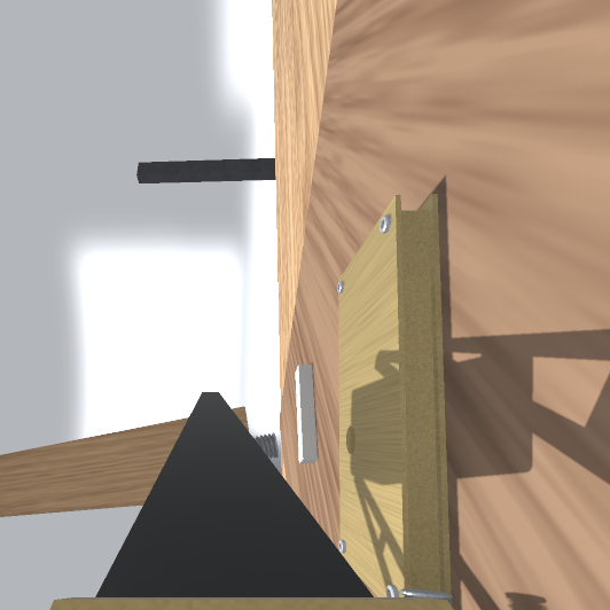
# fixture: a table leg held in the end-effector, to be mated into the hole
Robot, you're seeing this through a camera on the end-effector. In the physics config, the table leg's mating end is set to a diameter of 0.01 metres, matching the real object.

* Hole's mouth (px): [350, 440]
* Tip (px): [276, 445]
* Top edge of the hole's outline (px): [350, 425]
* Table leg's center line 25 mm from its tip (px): [212, 454]
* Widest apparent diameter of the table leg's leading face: 25 px
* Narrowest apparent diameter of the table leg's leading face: 3 px
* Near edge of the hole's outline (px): [355, 440]
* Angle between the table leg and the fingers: 90 degrees
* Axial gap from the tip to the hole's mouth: 29 mm
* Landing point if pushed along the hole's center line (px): [353, 447]
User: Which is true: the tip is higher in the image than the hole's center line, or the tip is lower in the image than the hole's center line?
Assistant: Lower
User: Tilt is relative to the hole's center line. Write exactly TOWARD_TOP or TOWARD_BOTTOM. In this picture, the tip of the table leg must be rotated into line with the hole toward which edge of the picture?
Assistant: TOWARD_BOTTOM
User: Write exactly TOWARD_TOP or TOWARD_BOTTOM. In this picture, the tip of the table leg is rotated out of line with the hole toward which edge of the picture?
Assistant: TOWARD_TOP
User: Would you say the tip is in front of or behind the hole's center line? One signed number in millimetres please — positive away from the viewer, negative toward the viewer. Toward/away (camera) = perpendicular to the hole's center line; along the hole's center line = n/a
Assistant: -3
